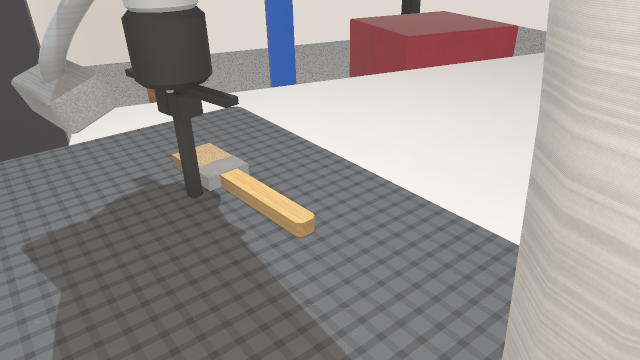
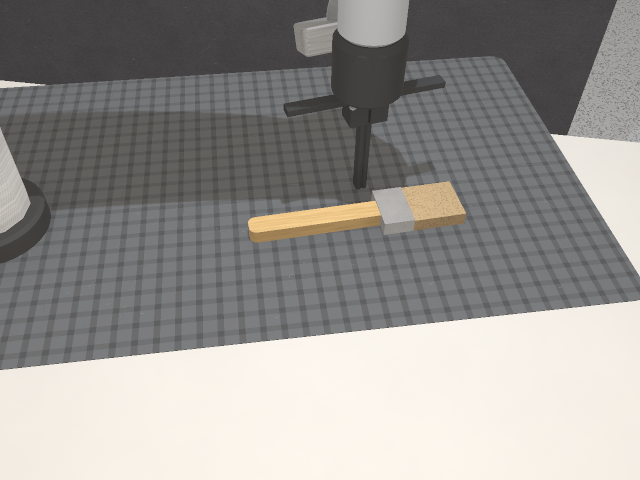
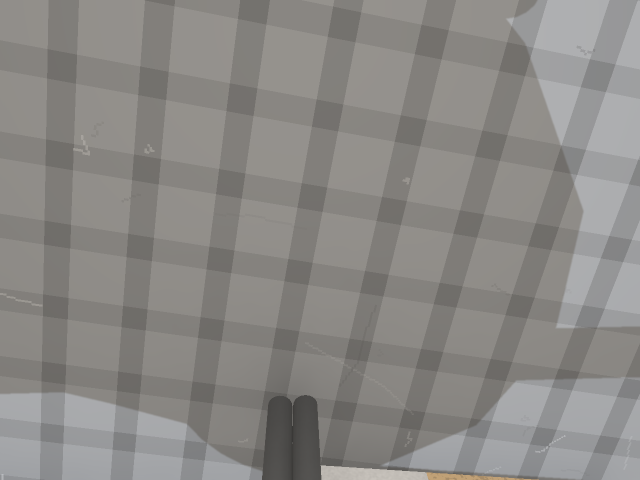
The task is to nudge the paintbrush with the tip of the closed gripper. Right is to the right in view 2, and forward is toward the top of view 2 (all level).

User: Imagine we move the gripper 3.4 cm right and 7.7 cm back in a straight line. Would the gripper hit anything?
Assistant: Yes.
